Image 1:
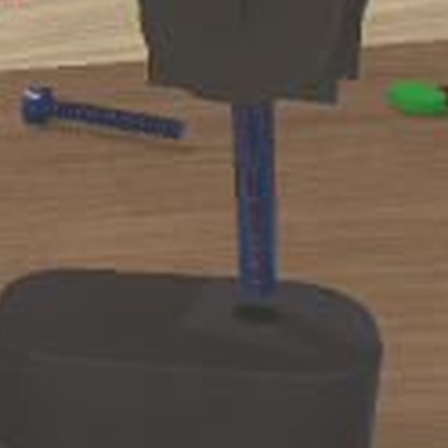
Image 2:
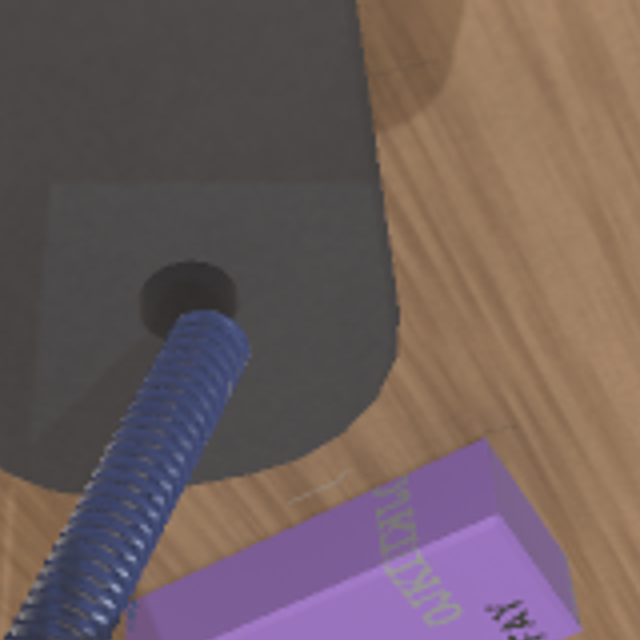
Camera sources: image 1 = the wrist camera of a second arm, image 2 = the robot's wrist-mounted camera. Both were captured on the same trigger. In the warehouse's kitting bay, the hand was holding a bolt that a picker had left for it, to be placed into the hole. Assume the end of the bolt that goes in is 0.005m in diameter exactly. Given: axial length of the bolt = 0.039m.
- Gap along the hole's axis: 3.7 mm
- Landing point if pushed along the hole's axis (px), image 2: (208, 300)
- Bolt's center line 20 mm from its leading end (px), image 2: (90, 574)

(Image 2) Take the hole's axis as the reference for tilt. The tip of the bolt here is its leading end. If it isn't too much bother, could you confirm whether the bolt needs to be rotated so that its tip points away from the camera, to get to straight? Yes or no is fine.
No

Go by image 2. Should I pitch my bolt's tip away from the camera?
No.
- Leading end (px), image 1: (258, 285)
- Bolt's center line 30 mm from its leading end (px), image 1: (252, 111)
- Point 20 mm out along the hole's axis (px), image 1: (266, 175)
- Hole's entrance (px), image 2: (188, 303)
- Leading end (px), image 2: (211, 342)
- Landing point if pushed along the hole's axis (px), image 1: (256, 309)

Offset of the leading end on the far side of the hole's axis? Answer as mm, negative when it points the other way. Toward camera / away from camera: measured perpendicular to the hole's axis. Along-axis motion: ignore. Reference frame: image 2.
-0.1

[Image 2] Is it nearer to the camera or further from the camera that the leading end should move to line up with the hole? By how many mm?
Further, 0.1 mm

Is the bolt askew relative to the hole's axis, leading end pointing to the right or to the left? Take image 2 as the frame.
Right
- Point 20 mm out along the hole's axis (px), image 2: (201, 547)
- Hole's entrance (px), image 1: (256, 313)
